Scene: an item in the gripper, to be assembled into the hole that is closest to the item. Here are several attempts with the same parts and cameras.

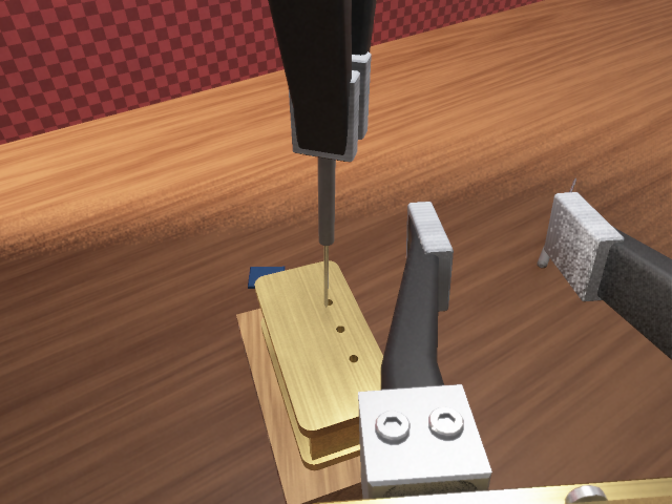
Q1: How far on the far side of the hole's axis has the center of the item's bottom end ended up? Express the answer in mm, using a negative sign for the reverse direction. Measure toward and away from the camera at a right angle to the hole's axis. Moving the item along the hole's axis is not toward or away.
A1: -3
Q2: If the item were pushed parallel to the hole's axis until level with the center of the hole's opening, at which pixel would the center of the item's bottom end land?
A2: (326, 308)

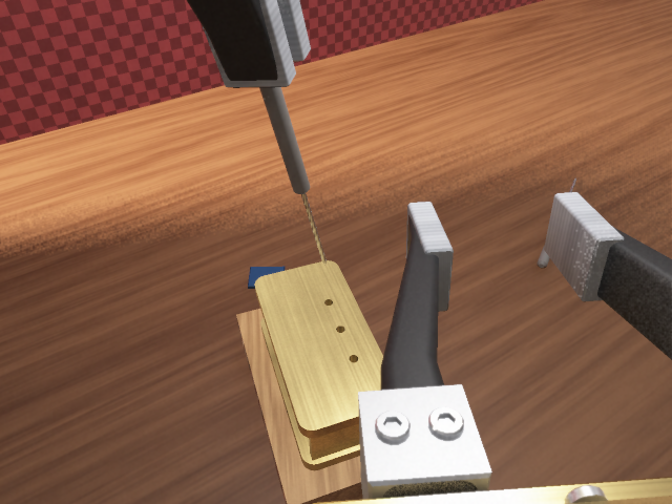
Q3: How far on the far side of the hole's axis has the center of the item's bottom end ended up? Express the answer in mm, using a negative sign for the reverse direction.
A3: -3
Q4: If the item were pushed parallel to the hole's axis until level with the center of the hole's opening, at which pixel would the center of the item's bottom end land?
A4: (326, 308)

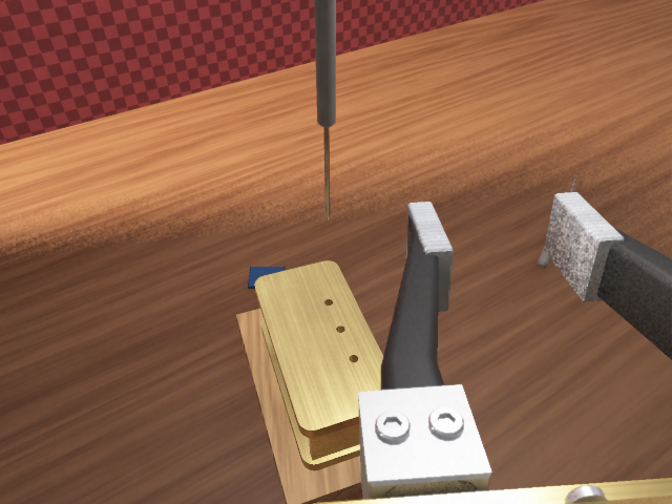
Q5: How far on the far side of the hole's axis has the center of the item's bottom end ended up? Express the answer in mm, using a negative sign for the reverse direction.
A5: 0
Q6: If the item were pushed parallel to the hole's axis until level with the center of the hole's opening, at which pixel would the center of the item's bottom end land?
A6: (328, 302)

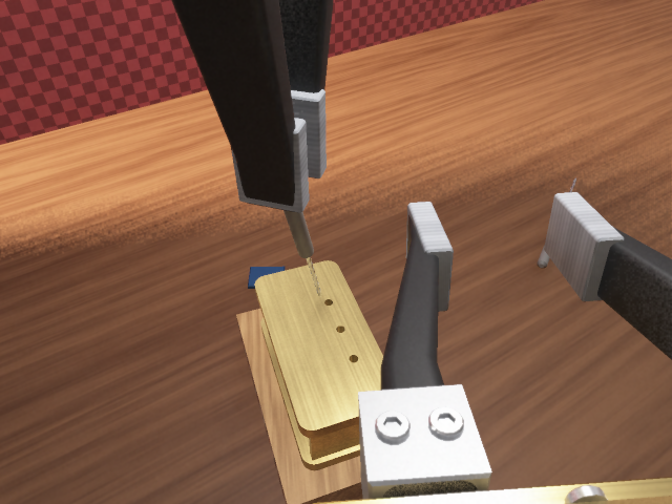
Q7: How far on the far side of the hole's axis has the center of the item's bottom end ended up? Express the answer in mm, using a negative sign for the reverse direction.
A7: 3
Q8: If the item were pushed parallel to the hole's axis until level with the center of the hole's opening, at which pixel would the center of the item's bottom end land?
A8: (320, 297)
